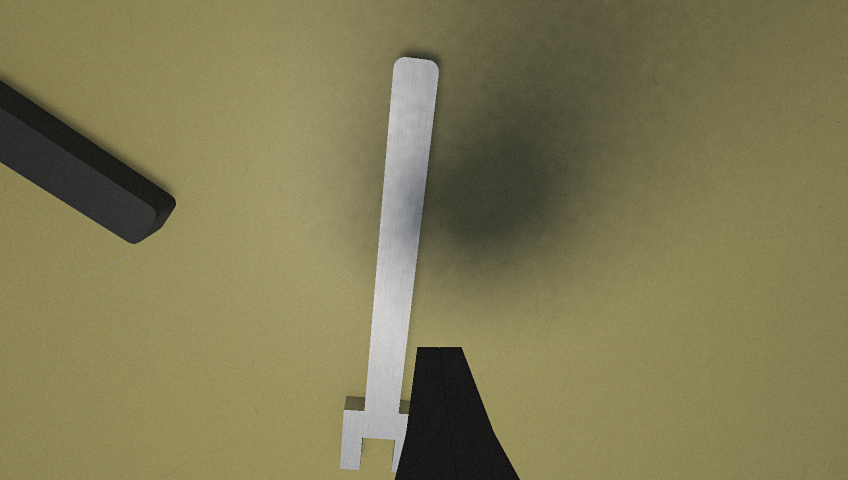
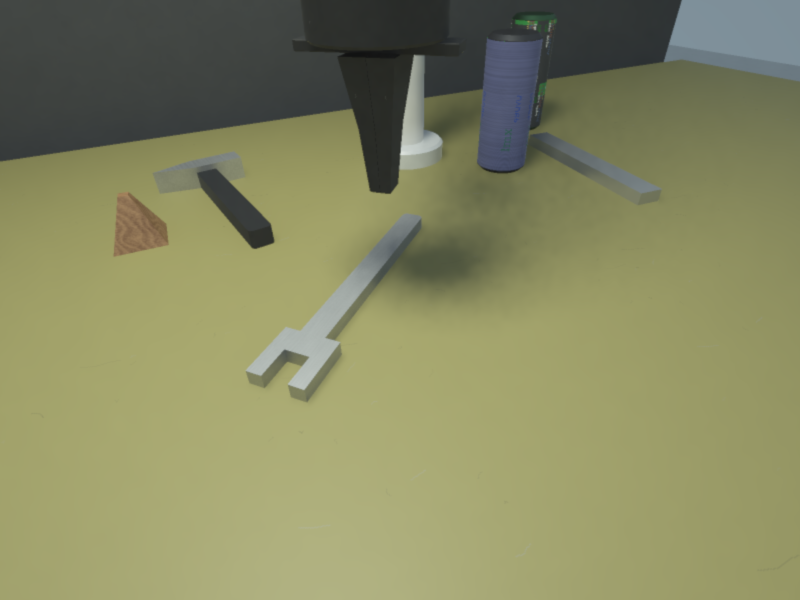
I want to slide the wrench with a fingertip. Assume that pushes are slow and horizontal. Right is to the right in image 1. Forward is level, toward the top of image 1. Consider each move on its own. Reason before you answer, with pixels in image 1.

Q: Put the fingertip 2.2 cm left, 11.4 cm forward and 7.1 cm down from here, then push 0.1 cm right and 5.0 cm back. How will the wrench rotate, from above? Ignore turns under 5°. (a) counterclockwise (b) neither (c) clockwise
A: Center of mass: (391, 314)
Path: (373, 3) to (380, 136)
Looking along the push, its line passes 0.1 cm right of the center of mass.
That leaves almost no lever to turn it.
Answer: b

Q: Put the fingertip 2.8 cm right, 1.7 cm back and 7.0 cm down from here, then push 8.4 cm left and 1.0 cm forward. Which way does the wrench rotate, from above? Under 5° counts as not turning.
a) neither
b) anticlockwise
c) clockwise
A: Center of mass: (391, 314)
Path: (486, 305) to (312, 290)
Looking along the push, its line passes 1.0 cm right of the center of mass.
Pushing on the right turns it counterclockwise.
Answer: b
